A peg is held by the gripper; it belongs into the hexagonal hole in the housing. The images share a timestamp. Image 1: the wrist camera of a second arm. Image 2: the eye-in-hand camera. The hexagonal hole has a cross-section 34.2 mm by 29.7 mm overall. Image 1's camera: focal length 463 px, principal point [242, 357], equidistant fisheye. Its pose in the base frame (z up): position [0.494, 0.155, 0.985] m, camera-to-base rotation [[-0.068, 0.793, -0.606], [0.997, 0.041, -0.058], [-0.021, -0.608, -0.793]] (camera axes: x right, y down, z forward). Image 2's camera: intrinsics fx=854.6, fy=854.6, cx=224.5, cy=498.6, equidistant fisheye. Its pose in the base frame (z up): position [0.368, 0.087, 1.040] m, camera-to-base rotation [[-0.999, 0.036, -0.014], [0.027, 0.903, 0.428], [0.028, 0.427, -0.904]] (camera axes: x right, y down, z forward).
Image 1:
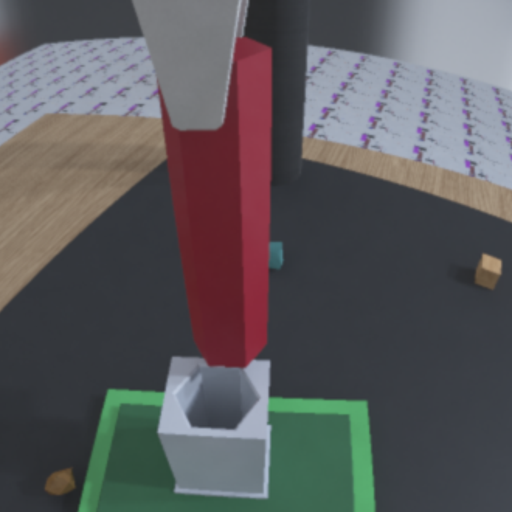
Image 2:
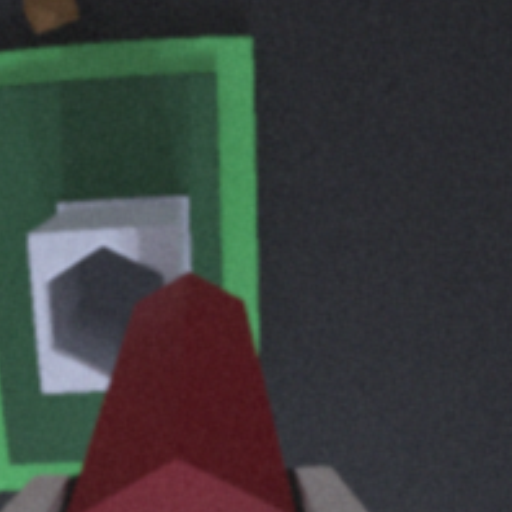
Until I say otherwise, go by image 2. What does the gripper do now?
Shift the peg 21.4 mm left and 3.7 mm up in the image. Then guide it straight in.
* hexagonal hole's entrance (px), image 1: [216, 395]
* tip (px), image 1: [230, 341]
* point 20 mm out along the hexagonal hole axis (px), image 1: [212, 366]
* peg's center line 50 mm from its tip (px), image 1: [223, 248]
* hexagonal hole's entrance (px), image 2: [106, 311]
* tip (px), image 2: [190, 331]
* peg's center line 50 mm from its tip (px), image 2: [188, 395]
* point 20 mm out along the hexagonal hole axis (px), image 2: [97, 330]
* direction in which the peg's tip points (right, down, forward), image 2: [-0.03, -0.43, 0.90]
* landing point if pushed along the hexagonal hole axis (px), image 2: [191, 323]
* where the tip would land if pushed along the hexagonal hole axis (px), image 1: [230, 354]
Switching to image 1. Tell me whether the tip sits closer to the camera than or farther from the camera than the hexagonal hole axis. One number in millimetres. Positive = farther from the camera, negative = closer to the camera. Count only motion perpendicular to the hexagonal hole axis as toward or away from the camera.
20.3
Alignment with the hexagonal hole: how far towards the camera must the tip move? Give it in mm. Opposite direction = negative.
20.3
